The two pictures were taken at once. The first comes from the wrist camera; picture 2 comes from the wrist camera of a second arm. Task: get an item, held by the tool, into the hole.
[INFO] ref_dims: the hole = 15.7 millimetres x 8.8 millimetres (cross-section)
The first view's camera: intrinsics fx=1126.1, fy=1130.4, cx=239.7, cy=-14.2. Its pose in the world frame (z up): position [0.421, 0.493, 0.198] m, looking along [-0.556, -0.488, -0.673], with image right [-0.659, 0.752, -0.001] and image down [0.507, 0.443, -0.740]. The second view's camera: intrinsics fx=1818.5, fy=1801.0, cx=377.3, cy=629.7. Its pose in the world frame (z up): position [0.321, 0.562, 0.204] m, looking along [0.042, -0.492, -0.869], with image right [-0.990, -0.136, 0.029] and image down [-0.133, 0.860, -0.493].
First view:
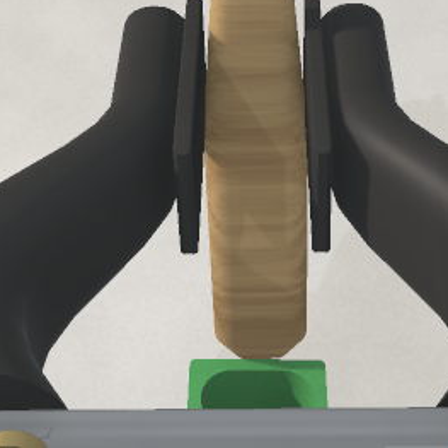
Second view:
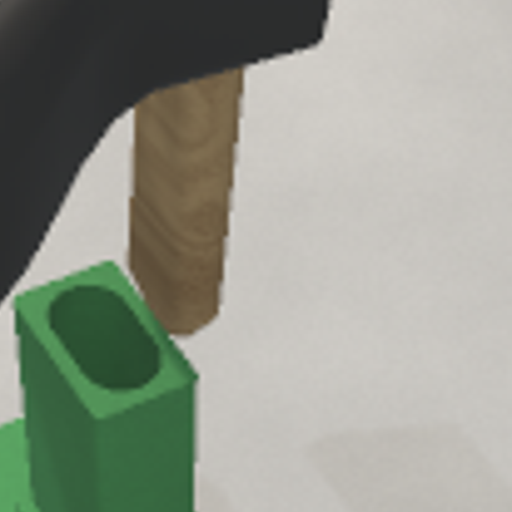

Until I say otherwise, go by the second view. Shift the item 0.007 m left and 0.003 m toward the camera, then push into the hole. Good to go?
No. Tilt the item's back end 3° left and 3° toward the camera, pivoting on its leading end. Then make that move, and guide it straight in.
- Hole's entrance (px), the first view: [257, 398]
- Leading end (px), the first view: [261, 348]
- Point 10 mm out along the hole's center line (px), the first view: [258, 354]
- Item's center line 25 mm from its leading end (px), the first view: [257, 222]
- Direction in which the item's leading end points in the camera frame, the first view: [0.03, 0.84, 0.55]
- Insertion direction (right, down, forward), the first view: [0.00, 0.80, 0.61]
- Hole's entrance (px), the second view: [104, 337]
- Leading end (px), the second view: [171, 312]
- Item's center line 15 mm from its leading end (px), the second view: [179, 206]
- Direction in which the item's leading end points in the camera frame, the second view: [-0.15, 0.58, 0.80]
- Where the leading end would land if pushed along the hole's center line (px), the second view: [171, 314]
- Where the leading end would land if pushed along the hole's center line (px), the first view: [260, 349]
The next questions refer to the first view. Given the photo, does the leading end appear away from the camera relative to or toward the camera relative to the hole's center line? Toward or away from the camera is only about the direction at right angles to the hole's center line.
Away
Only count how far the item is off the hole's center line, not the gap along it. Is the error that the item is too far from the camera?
Yes
